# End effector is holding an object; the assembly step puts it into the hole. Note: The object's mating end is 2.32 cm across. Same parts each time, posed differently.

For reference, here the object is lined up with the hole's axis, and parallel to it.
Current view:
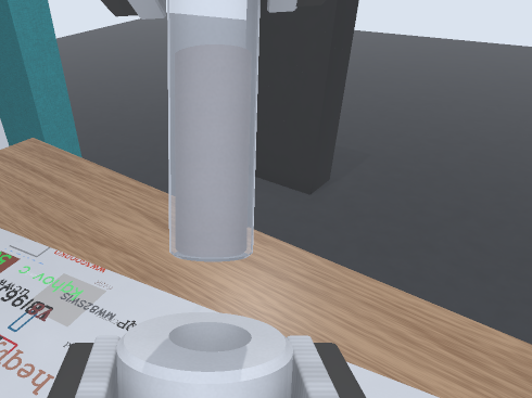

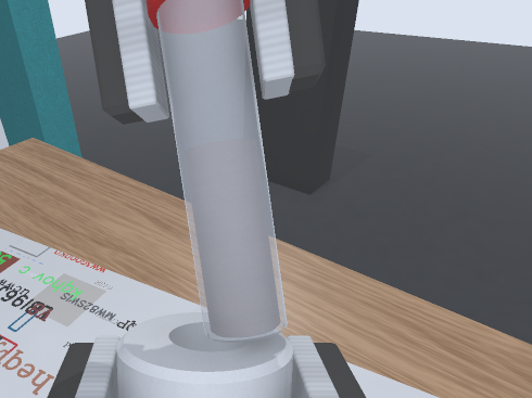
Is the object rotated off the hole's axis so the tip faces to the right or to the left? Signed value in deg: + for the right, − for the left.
9
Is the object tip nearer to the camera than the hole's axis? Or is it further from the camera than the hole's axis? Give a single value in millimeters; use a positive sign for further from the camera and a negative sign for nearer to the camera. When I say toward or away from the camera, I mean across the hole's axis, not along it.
-1.3
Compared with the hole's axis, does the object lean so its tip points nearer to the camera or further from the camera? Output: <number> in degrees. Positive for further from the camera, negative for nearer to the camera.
-5
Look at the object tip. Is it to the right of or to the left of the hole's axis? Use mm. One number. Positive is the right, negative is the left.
10.2

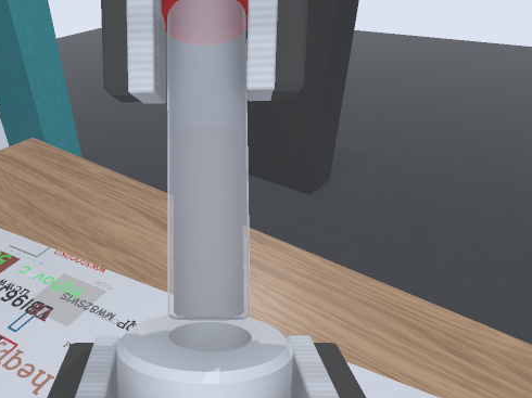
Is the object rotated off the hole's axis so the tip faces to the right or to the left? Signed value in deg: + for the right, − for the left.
1
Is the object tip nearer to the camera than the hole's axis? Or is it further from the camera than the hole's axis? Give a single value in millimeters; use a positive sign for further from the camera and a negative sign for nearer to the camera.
-2.5
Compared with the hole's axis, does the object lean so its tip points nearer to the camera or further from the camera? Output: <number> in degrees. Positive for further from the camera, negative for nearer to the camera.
-15
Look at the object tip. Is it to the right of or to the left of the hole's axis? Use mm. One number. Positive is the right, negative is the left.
-0.4

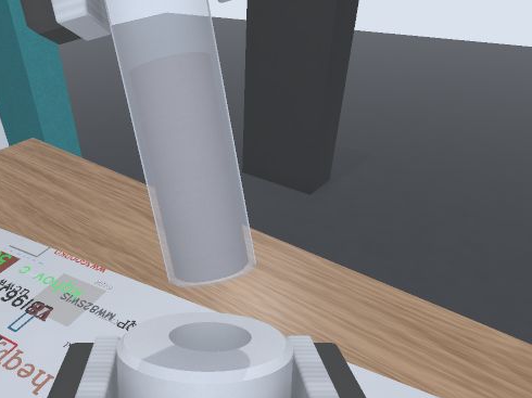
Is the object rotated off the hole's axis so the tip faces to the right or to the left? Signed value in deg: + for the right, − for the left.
12
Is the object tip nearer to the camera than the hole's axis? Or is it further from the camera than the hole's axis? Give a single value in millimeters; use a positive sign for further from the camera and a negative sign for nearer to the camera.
-8.2
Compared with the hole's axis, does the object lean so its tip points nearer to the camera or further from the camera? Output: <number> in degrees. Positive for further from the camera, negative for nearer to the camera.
3
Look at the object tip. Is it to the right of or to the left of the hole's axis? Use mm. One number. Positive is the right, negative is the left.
0.5

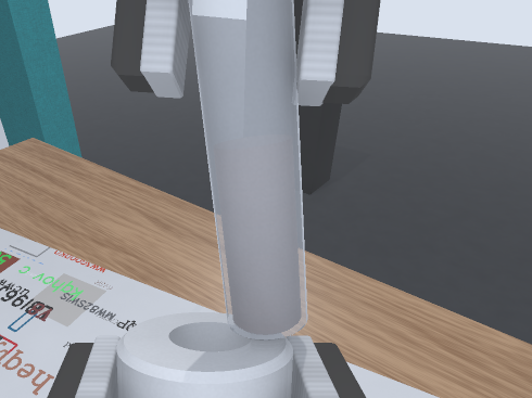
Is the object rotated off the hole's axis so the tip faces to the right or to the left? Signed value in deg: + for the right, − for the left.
7
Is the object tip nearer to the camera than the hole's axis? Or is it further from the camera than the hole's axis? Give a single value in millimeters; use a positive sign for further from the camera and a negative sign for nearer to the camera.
5.1
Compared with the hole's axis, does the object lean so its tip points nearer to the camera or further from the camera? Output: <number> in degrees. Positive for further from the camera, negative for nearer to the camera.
12
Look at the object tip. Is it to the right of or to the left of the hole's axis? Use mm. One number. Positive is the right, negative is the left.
16.4

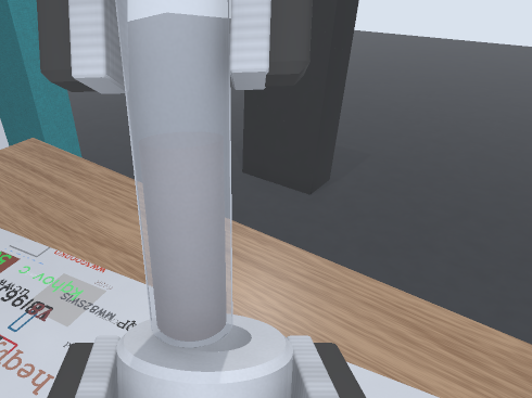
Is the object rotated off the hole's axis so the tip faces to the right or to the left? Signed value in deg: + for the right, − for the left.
3
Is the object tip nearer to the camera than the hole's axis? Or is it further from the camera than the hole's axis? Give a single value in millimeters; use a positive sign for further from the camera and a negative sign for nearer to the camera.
-1.6
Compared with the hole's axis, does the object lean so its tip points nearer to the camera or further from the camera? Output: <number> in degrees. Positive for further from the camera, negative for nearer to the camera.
15
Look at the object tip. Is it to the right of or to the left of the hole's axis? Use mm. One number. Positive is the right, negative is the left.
-5.2

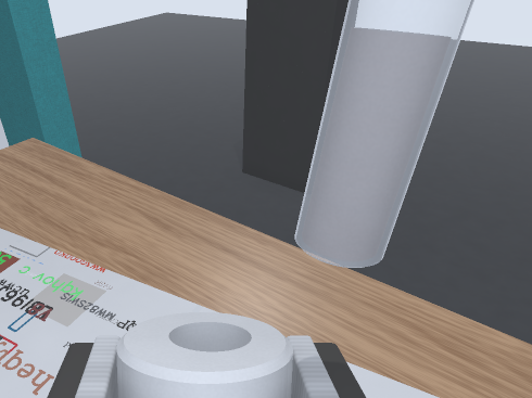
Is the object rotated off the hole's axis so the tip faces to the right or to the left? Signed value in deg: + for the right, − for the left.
-8
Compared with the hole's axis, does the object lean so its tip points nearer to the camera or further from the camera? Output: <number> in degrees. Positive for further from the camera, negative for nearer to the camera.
18
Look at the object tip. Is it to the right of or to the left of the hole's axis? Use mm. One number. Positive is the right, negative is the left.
33.9
